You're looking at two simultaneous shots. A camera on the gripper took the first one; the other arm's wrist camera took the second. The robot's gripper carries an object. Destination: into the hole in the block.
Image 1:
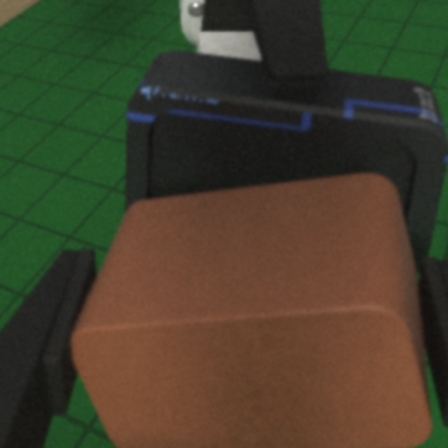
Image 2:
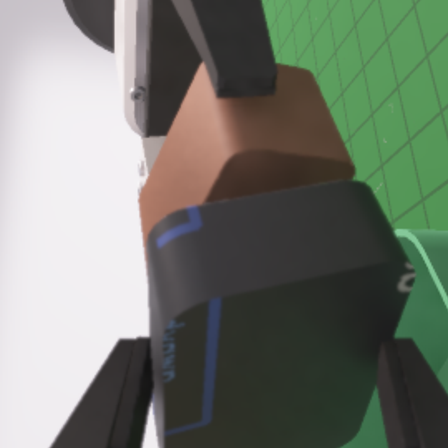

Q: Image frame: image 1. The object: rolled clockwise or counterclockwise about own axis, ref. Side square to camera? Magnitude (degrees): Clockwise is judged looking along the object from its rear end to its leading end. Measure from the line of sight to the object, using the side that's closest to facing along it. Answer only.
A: counterclockwise, 22°
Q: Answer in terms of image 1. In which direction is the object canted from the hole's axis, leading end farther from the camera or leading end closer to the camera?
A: closer
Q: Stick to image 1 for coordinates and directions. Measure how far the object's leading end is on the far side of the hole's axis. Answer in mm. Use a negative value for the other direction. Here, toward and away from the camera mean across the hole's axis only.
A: +2.8
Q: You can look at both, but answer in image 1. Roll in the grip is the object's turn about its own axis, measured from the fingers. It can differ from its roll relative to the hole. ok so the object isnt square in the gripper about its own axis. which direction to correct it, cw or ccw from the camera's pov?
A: cw
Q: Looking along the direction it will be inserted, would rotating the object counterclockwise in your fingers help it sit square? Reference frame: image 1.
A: No
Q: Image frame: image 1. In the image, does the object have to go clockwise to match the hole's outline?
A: Yes.
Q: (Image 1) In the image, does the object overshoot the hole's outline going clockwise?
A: No.
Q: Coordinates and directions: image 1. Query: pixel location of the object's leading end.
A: [268, 247]
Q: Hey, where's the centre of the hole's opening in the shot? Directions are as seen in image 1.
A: [276, 188]
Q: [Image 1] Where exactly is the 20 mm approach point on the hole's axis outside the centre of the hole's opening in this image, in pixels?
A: [265, 266]
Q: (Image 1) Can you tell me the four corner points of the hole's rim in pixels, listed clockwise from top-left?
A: [148, 106], [421, 142], [398, 268], [145, 230]
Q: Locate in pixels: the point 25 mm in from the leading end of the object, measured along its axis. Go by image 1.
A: [247, 380]
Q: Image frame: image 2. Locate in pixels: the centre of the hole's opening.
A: [252, 301]
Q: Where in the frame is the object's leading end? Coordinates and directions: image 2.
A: [249, 241]
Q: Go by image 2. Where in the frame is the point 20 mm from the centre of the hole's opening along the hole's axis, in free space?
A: [225, 213]
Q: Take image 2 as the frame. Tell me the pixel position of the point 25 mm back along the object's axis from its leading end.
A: [224, 146]
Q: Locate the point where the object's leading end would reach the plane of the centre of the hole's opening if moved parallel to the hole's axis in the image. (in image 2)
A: [267, 298]
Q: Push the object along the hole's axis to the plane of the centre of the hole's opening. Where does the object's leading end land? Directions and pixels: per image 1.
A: [275, 200]
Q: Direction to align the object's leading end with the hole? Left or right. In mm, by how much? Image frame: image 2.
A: left, 2.7 mm
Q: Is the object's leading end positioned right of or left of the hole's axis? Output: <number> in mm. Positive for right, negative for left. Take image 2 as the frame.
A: +2.7
